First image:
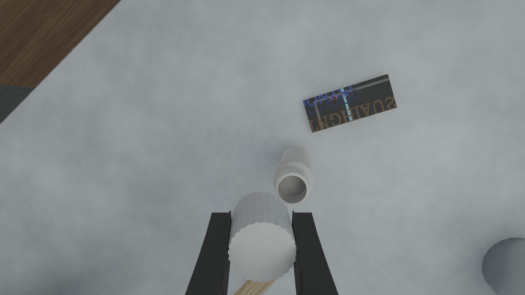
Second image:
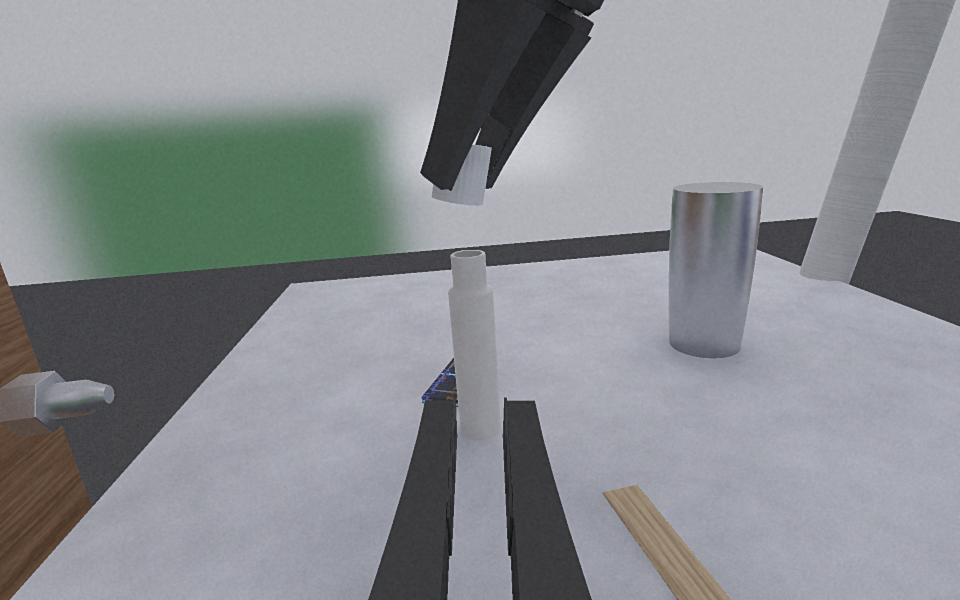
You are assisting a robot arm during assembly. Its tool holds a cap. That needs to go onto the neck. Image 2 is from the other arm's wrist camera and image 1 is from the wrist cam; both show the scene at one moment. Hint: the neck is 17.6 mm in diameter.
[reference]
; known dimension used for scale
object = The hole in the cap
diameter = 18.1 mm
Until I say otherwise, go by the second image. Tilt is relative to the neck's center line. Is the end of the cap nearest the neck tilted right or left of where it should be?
left

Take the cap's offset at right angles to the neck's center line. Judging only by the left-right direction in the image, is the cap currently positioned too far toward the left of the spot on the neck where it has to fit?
Yes

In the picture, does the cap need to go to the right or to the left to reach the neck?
It needs to go to the right.

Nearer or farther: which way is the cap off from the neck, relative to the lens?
Nearer
